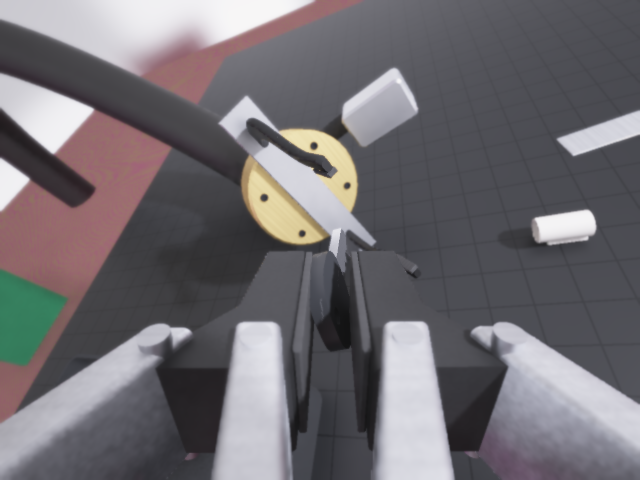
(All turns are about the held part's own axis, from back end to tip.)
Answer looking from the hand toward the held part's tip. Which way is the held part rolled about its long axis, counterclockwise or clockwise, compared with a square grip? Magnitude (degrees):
Counterclockwise, 17.8°

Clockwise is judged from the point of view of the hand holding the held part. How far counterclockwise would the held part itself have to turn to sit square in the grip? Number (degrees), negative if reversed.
-17.8

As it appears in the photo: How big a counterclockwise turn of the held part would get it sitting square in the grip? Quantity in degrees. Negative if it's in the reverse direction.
-17.8
